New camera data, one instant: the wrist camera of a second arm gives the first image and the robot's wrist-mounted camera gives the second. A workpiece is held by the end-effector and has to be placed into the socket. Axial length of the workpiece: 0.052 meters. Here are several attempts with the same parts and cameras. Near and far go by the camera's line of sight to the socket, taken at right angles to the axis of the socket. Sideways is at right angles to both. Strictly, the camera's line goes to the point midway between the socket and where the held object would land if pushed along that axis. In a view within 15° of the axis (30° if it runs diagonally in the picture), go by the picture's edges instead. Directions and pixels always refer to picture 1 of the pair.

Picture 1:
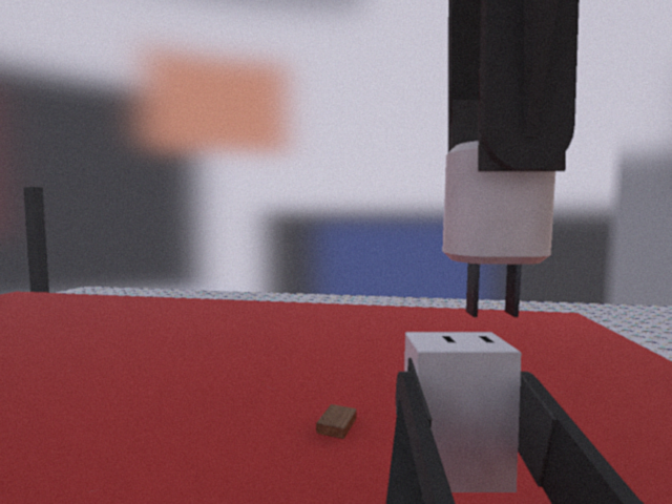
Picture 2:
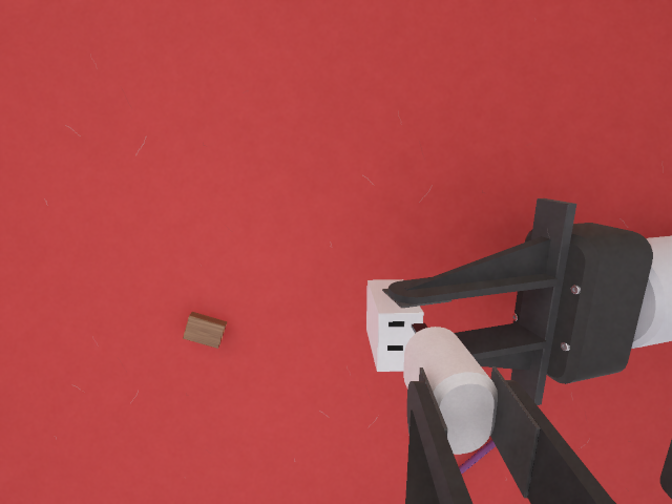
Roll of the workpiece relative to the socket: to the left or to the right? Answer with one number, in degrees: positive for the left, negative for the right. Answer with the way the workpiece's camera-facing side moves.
-1

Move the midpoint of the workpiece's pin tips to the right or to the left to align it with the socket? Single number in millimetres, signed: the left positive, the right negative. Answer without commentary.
+7.2

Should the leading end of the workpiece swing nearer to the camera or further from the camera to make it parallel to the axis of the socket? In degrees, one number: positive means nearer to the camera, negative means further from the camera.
+2

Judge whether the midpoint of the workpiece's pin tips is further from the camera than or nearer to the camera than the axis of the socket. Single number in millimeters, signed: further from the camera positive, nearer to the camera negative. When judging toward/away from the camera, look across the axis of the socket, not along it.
-5.3

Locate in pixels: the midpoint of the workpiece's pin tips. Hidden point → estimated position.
(491, 315)

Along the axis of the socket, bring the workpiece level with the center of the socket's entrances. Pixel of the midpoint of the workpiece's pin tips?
(490, 346)

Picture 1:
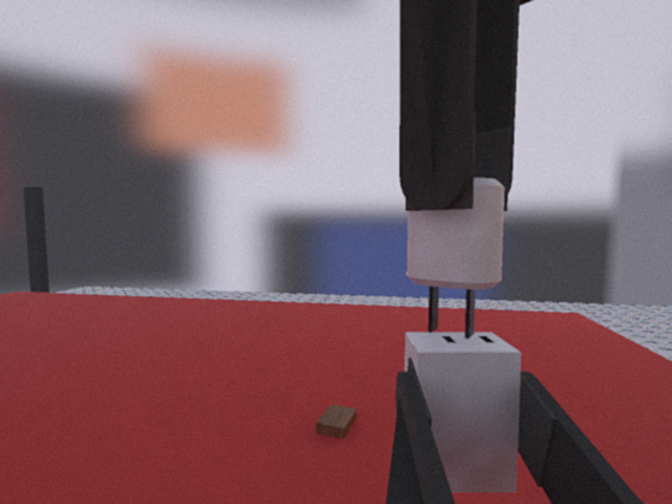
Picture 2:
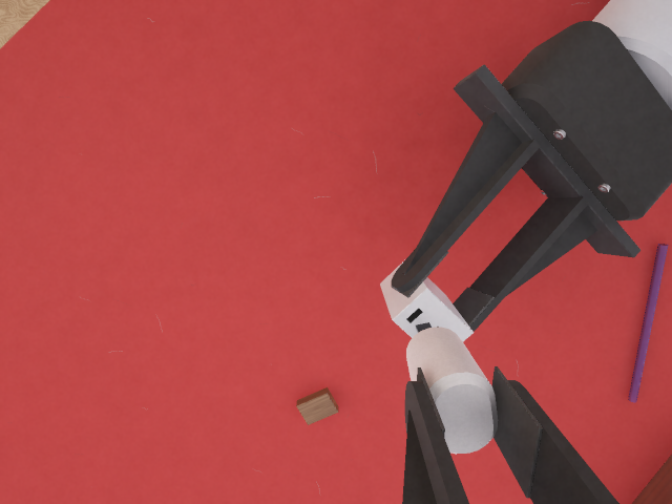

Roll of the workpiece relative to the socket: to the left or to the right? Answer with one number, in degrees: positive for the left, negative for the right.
+34

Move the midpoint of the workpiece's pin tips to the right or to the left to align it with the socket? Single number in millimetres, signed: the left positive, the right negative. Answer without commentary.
-5.5

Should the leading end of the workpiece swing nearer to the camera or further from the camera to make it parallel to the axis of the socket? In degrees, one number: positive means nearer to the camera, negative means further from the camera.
0

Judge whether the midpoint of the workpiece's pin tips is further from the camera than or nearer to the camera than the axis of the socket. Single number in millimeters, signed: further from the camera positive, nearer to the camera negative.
+2.5

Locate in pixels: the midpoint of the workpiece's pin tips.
(450, 333)

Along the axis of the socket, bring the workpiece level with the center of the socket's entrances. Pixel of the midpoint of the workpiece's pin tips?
(450, 335)
